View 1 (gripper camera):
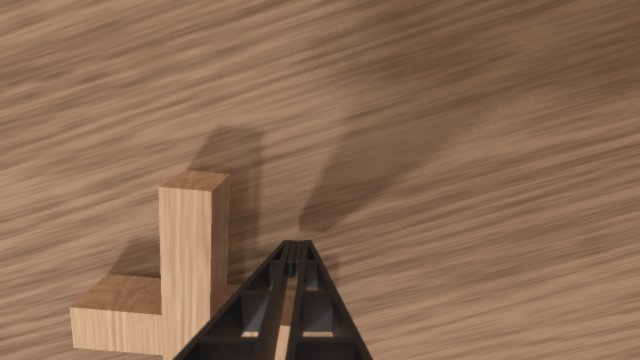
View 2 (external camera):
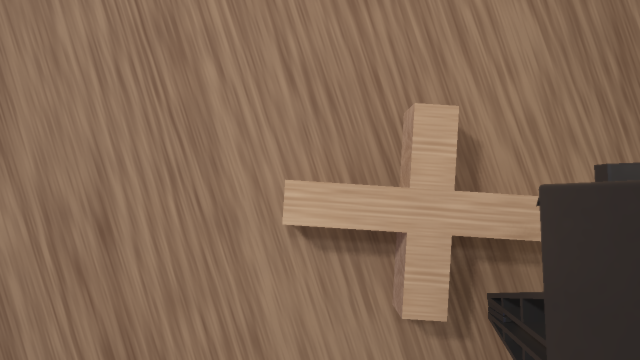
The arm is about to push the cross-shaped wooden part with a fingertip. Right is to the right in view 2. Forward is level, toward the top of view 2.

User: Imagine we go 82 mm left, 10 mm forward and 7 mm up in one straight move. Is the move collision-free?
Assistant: No.
